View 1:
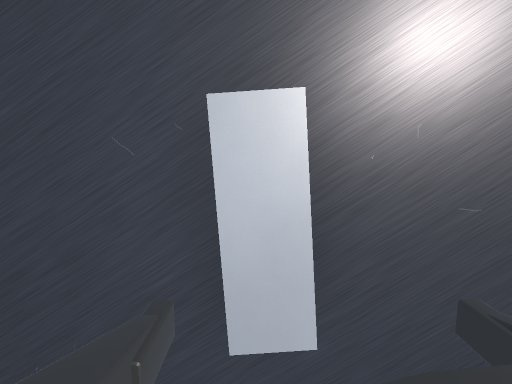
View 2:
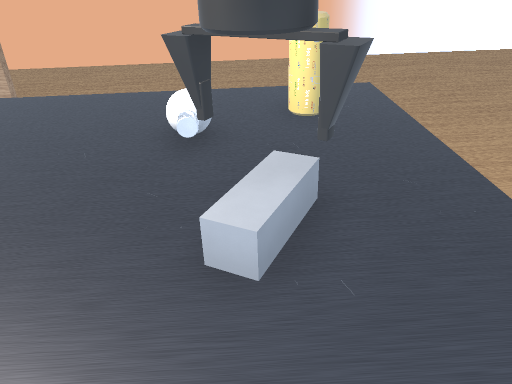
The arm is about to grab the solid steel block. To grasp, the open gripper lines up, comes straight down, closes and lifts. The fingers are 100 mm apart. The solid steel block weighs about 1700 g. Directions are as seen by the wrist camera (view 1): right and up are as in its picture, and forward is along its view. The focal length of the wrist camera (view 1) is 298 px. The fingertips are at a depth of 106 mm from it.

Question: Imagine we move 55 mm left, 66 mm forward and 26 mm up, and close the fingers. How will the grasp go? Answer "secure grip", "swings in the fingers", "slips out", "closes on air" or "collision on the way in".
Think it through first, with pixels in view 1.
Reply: Open fingertips: (110, 224) and (284, 224)
Their height above the table: 8 mm
Way in: a finger hits the solid steel block at (293, 253).
Answer: collision on the way in

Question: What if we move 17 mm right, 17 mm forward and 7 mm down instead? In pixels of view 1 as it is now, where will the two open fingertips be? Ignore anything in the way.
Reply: (228, 317) and (469, 316)

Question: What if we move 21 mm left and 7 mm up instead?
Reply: (116, 297) and (397, 296)

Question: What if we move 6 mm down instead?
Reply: (174, 334) and (455, 333)

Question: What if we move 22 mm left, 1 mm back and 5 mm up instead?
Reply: (112, 305) and (396, 304)
